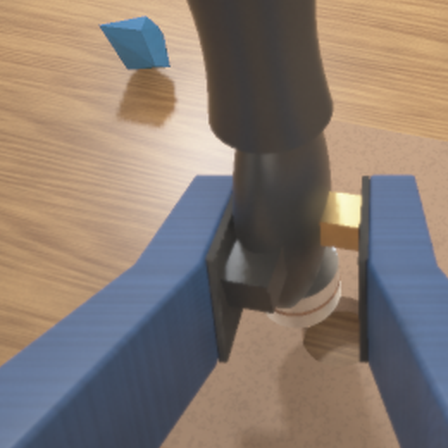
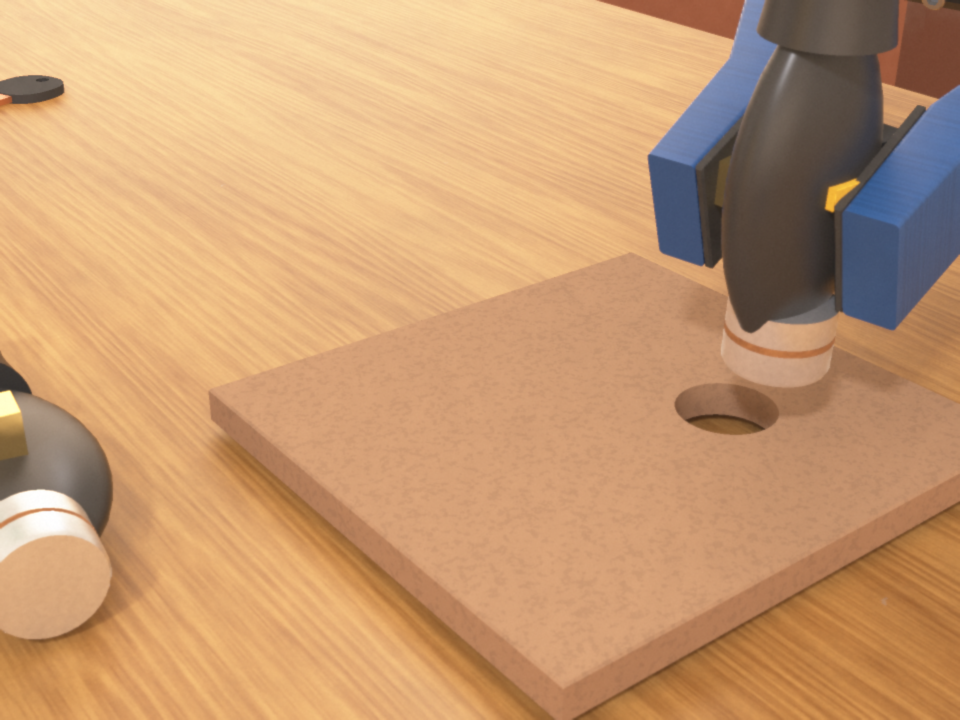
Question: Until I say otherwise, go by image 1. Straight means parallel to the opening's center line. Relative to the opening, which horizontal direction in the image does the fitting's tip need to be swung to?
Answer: Left
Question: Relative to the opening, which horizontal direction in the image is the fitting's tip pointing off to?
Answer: Right
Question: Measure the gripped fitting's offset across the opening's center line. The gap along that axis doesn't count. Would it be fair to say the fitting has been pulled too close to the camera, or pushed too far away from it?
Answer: pushed
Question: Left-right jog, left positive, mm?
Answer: -8.1 mm
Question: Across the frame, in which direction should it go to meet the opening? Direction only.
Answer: right
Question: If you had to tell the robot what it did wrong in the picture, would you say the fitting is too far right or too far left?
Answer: I'd say it's too far left.
